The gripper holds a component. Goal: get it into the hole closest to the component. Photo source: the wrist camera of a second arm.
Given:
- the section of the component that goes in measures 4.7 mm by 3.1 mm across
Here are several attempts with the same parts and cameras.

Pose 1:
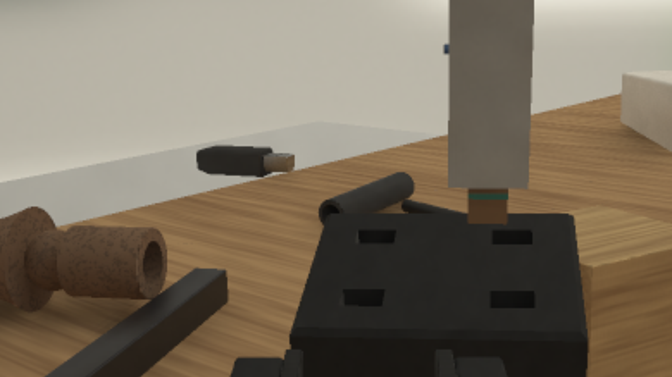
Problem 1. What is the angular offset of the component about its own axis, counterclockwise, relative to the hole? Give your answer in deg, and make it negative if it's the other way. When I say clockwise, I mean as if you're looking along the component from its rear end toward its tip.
0
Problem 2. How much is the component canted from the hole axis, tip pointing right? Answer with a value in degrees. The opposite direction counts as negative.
-1
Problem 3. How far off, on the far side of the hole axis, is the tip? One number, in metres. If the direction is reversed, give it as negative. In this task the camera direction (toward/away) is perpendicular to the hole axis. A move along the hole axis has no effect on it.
0.004
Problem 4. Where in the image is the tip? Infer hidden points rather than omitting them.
(487, 219)
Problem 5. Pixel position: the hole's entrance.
(512, 299)
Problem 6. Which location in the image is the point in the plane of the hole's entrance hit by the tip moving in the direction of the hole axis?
(487, 281)

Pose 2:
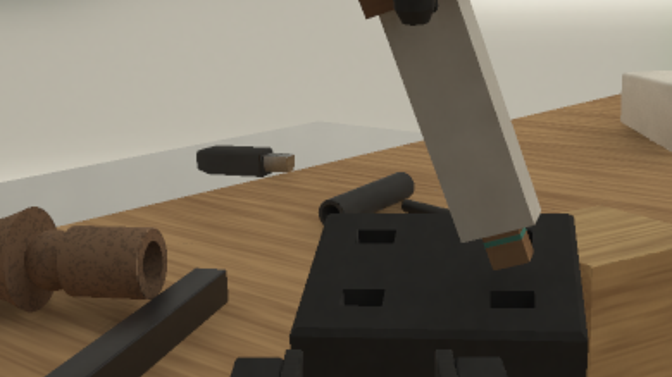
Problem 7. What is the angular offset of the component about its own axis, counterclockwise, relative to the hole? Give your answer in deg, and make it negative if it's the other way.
-10
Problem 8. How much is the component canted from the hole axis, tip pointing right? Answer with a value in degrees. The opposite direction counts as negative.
19
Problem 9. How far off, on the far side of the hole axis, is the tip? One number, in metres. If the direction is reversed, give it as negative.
0.004
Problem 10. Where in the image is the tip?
(513, 261)
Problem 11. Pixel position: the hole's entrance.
(512, 299)
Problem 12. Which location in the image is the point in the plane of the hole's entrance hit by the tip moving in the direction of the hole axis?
(513, 283)
